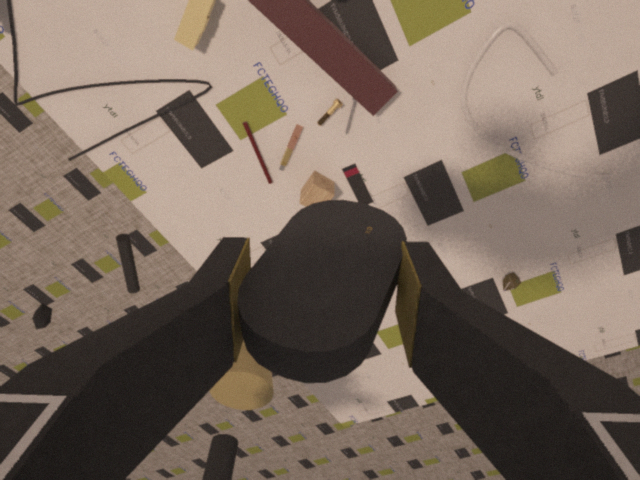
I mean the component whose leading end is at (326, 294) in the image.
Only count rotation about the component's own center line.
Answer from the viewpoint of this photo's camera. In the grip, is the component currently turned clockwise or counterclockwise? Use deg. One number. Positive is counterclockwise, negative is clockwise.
-22
